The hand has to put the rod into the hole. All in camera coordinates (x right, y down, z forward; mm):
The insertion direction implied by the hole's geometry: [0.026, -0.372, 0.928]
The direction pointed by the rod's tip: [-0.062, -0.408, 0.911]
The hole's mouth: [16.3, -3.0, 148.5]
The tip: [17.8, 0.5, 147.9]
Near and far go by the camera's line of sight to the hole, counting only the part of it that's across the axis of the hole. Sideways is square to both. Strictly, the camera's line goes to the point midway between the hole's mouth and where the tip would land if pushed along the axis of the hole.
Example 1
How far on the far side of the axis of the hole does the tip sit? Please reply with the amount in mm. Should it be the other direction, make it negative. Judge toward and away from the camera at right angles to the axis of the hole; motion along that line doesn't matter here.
3.3
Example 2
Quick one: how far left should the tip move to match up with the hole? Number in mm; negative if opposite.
0.8
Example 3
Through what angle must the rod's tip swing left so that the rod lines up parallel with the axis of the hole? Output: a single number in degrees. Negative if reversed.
-4
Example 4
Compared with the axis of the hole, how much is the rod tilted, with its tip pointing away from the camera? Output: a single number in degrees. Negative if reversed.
-3
